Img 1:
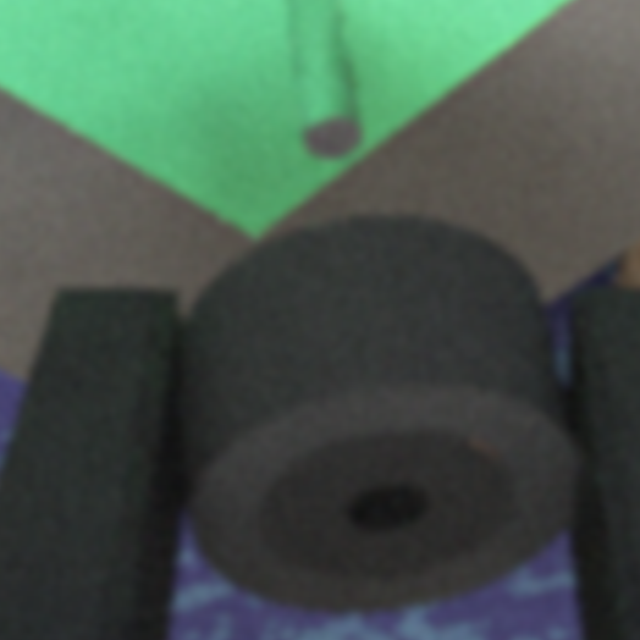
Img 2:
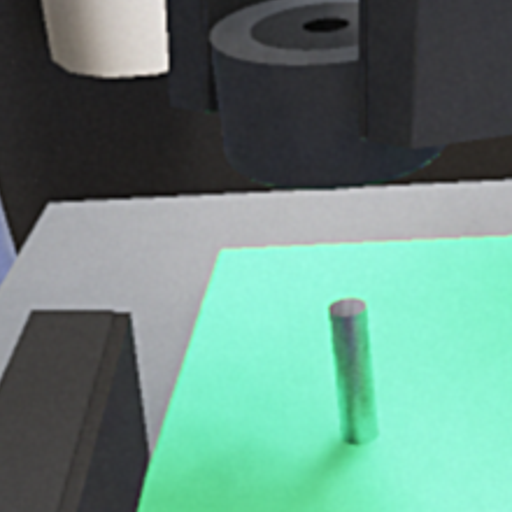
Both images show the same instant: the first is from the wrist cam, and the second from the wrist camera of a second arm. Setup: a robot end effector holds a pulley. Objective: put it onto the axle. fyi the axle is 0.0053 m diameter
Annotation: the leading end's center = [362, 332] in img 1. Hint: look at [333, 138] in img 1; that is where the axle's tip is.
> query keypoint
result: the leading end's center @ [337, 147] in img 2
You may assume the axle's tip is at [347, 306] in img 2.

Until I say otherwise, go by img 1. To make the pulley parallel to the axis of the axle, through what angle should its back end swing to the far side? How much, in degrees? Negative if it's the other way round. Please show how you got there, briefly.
Leading end at [362, 332]
10 mm back along its center line: [377, 437]
If it were straight, that would be at [377, 437]
The difference has a component of 0.0 px to the far side
At about 7.99 px/mm, that's 0.0 / 7.99 = 0.0 mm
Its back end leans asin(0.0 / 10) = 0° that way
=> 0
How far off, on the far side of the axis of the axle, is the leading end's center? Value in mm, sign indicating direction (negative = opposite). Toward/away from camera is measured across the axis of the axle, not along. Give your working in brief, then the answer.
Img 1: leading end at [362, 332], axle at [333, 138]
Img 2: leading end at [337, 147], axle at [347, 306]
Let g be the gap along the axis, d the offset away from img 1's camera, and s the offset to the right in img 1
s ≈ 0.1 mm
In img 1 it looks 15.2 mm out along the axis: 0.71 g + 0.71 d = 15.2
In img 2 it looks 20.3 mm out along the axis: 0.88 g - 0.33 d - 0.34 s = 20.3
Solving: g = 22.6 mm, d = -1.2 mm
=> -1.2
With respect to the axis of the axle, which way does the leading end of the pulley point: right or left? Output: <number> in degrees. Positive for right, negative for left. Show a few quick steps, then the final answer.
Leading end at [362, 332]
10 mm back along its center line: [377, 437]
If it were straight, that would be at [377, 437]
The difference has a component of 0.0 px left
At about 13.56 px/mm, that's 0.0 / 13.56 = 0.0 mm
Its back end leans asin(0.0 / 10) = 0° that way
=> 0
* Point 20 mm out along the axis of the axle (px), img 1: [359, 315]
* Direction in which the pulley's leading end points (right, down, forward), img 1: [-0.12, -0.71, 0.69]
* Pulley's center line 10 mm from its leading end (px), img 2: [330, 73]
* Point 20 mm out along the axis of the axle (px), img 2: [333, 169]
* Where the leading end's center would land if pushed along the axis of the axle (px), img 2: [353, 303]
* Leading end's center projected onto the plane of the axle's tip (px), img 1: [332, 129]
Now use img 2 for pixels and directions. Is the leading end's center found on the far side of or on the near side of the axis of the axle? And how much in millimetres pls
0.7 mm to the far side
